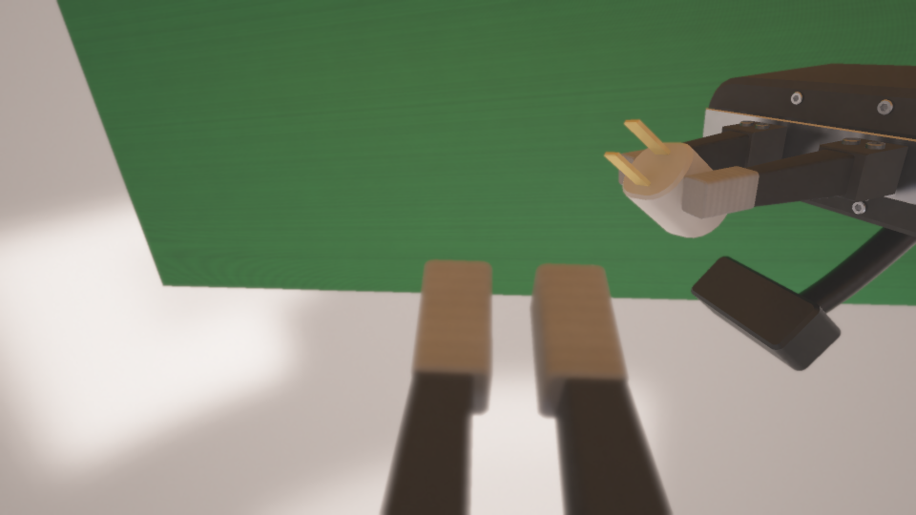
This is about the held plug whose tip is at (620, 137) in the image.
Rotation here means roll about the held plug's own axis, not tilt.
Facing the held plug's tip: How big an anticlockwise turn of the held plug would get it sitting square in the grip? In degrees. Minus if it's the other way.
-10
